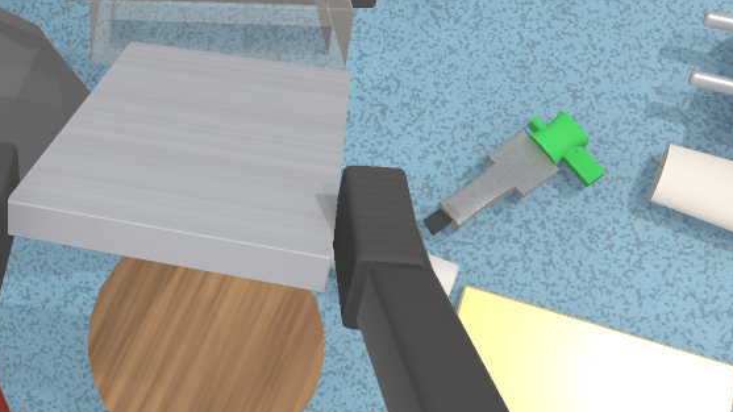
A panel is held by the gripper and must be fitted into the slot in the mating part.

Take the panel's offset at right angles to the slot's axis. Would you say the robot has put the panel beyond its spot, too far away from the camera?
Yes

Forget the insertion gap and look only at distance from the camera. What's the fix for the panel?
Move it toward the camera.

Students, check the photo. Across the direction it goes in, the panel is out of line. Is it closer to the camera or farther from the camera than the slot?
Farther

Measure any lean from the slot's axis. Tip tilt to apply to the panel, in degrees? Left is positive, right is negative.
+10°

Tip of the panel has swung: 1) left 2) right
2

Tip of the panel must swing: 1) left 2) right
1

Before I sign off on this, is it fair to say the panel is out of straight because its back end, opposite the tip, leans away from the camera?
No

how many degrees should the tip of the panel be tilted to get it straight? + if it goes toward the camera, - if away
+13°

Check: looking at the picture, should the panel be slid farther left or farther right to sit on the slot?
Farther left
